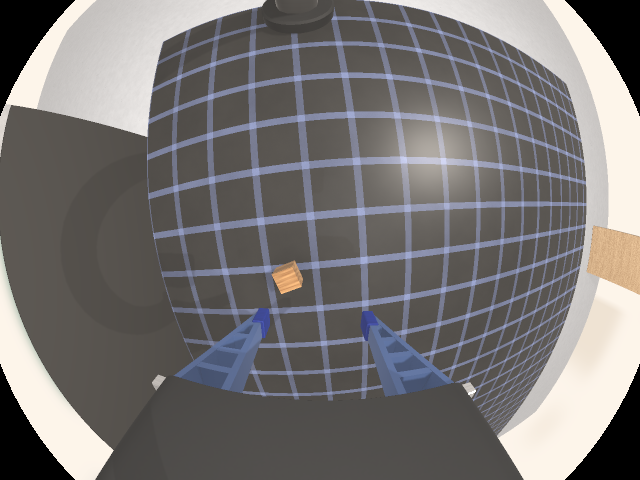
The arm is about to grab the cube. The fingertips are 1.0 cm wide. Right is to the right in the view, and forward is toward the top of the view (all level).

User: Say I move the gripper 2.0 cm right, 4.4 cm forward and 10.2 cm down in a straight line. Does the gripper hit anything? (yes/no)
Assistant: yes
